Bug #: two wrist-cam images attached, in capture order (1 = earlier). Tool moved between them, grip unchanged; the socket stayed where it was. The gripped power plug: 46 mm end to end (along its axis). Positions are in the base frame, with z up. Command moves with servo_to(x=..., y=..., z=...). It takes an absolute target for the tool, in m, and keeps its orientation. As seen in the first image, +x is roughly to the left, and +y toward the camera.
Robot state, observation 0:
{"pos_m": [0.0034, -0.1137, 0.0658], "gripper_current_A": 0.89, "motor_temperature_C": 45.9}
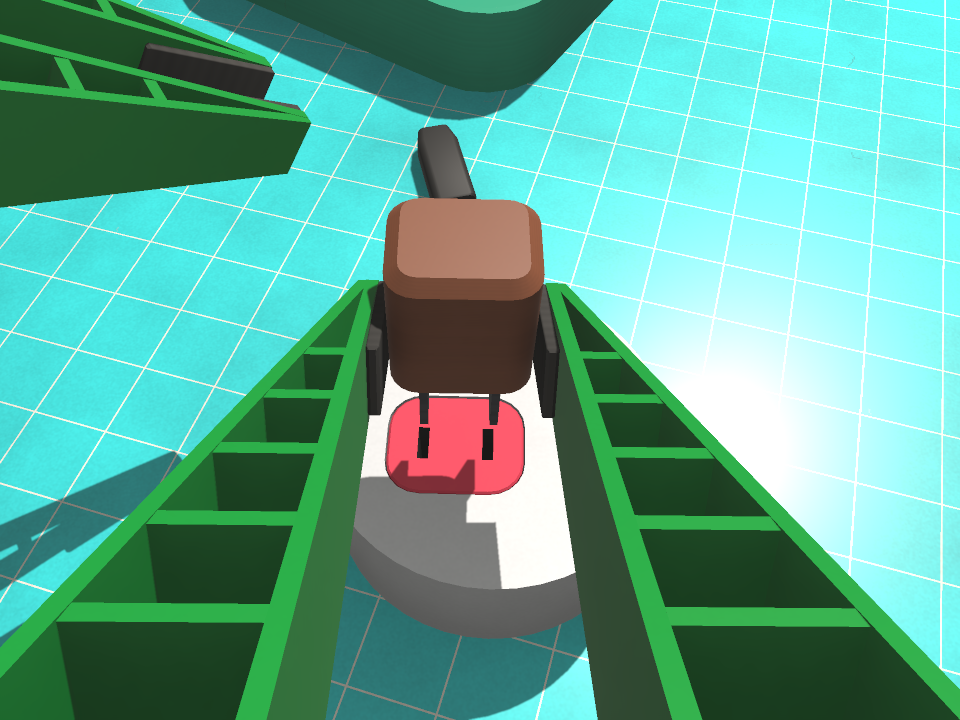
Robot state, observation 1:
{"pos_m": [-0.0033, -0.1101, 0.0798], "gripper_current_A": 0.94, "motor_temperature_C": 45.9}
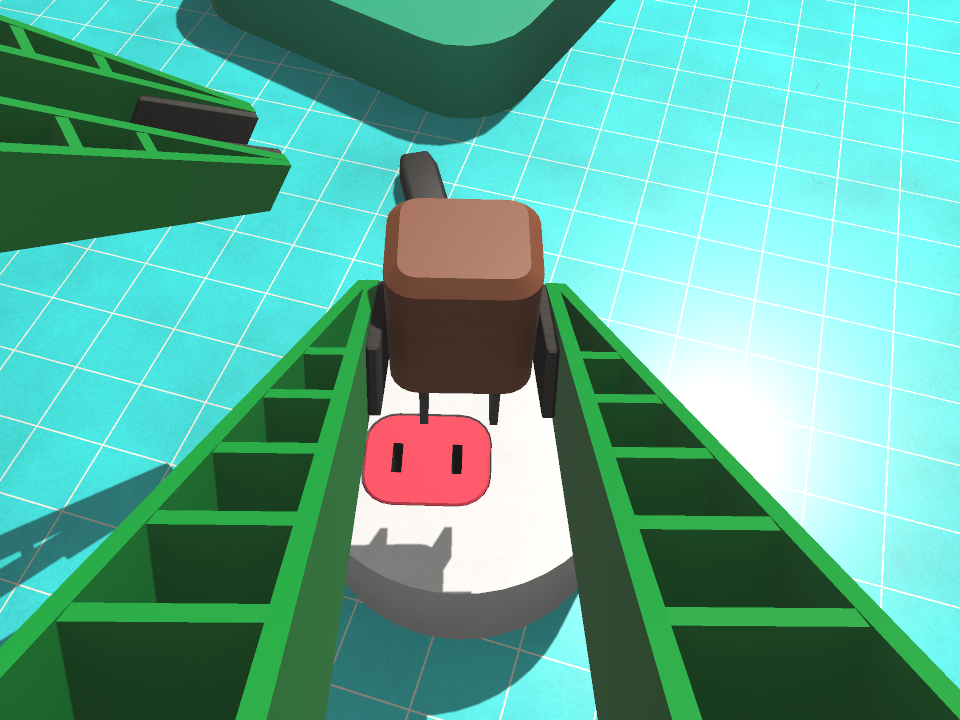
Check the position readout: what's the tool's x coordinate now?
-0.0033 m

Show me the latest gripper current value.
0.94 A

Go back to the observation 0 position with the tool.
servo_to(x=0.0034, y=-0.1137, z=0.0658)
